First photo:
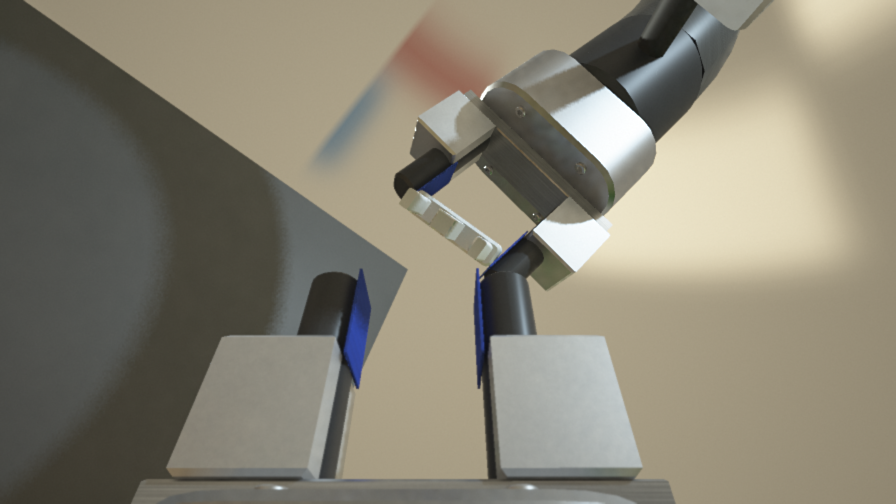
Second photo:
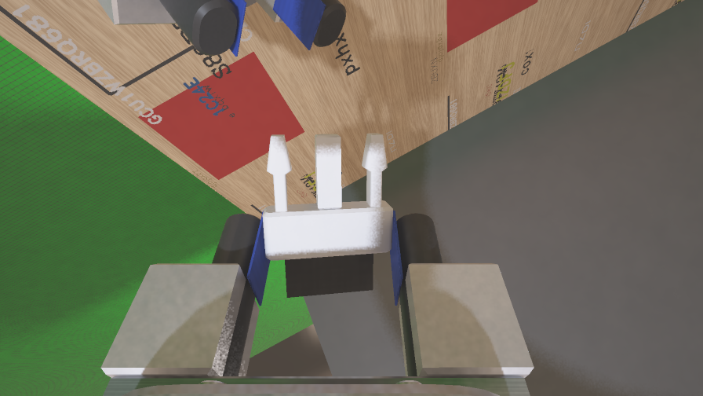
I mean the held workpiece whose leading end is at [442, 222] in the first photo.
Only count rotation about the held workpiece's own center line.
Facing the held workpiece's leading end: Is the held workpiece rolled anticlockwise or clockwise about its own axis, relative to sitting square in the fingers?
Anticlockwise
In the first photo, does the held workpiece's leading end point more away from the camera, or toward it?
Toward
